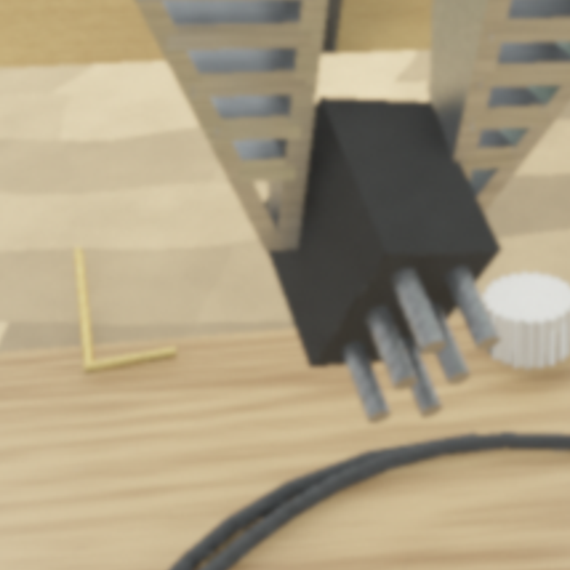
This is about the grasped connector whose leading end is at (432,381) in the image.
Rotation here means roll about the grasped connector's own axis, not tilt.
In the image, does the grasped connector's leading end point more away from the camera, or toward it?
Toward
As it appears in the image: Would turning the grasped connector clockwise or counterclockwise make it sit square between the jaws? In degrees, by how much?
13 deg counterclockwise
